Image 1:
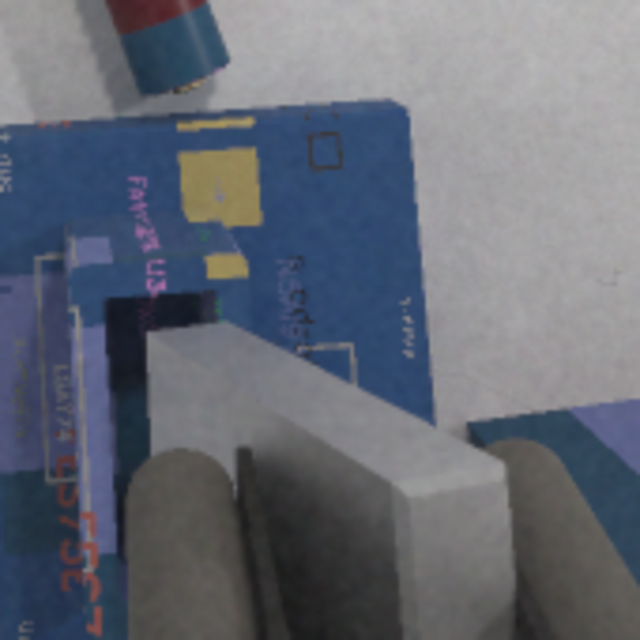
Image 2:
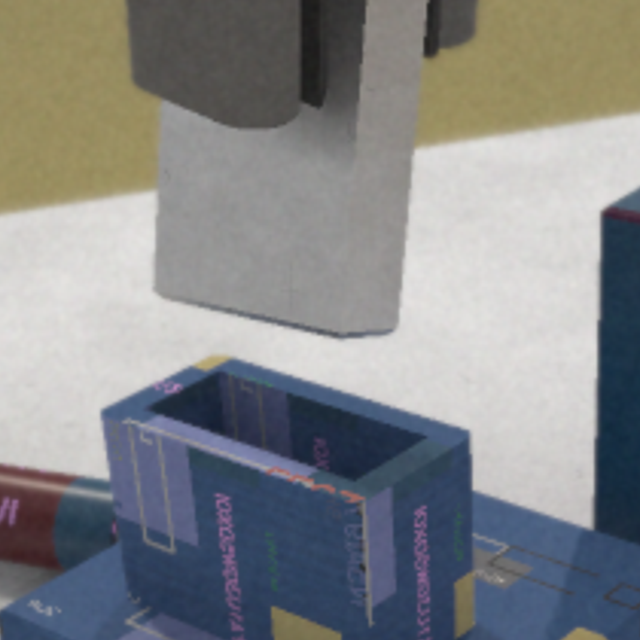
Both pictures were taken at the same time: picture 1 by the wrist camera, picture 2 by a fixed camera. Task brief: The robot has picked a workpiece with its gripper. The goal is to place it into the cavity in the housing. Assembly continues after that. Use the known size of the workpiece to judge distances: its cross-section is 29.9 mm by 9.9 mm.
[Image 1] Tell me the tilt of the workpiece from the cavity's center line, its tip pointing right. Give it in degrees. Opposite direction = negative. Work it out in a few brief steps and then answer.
Tip at (191, 470)
30 mm back along its center line: (318, 574)
If it were straight, that would be at (230, 609)
The difference has a component of 95.2 px right
At about 11.37 px/mm, that's 95.2 / 11.37 = 8.4 mm
Its tail end leans asin(8.4 / 30) = 16° that way, so its tip points left
So: -16

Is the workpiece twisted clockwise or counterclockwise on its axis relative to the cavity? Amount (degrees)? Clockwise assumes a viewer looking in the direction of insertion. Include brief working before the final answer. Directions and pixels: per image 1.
Across its tip, its midline runs from (185, 333) to (198, 613)
Matched to the cavity, that would run from (181, 334) to (202, 612)
So it's rolled about 2° clockwise
So: clockwise, 2°

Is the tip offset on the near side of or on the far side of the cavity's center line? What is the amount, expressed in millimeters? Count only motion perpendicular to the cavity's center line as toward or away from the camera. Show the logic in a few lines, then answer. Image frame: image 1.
Image 1: tip at (191, 470), cavity at (168, 442)
Image 2: tip at (272, 316), cavity at (282, 422)
Let g be the gap along the axis, d the offset away from image 1's camera, and s the offset to the right in image 1
s ≈ 1.7 mm
In image 1 it looks 3.3 mm out along the axis: 0.35 g + 0.94 d - 0.01 s = 3.3
In image 2 it looks 12.2 mm out along the axis: 0.9 g - 0.23 d + 0.37 s = 12.2
Solving: g = 12.6 mm, d = -1.1 mm
So: near side, 1.1 mm
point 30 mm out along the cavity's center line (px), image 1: (198, 561)
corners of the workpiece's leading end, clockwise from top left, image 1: (151, 337), (218, 329), (232, 606), (163, 620)
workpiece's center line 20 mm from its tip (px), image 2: (283, 137)
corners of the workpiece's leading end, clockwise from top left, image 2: (163, 299), (212, 296), (386, 335), (339, 339)
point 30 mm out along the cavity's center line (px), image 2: (261, 173)
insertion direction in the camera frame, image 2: [0.03, 0.82, 0.57]
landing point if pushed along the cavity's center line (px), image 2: (280, 415)
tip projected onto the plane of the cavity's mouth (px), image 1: (179, 428)

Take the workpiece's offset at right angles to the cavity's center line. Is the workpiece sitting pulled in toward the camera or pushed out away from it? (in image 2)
Pushed out away from the camera, 2.1 mm.

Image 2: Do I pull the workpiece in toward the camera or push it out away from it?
Pull it in toward the camera, 2.1 mm.
